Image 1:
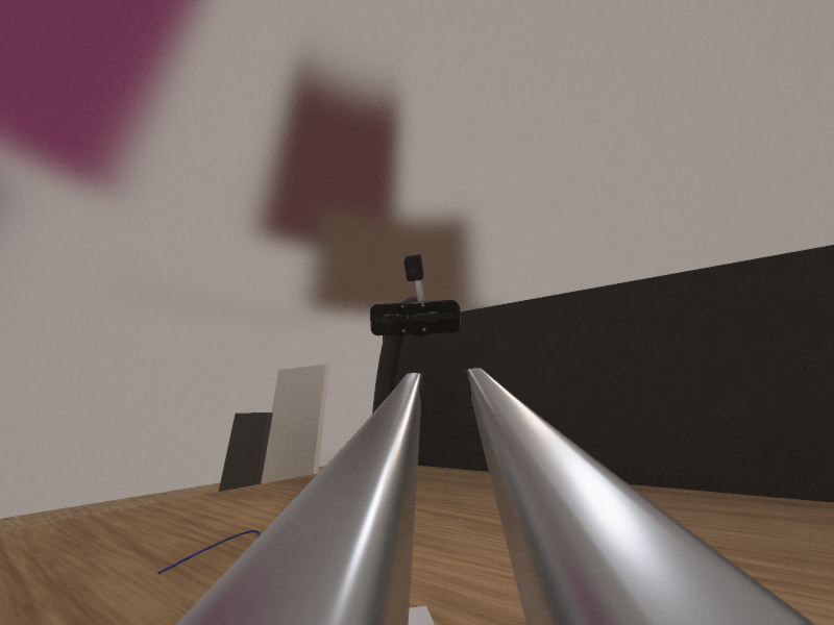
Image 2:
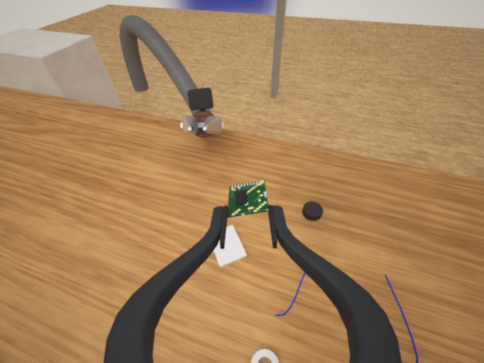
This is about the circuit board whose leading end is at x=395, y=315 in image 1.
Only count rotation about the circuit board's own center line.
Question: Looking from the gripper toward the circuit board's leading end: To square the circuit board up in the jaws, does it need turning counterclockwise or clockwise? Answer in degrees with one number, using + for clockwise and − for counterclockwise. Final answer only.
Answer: 9.9
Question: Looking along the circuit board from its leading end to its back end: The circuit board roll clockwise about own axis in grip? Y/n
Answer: yes
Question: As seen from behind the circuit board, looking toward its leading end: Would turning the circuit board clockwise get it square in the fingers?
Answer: yes
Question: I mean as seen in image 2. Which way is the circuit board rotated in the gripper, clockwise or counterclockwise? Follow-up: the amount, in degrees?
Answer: counterclockwise, 9.9°
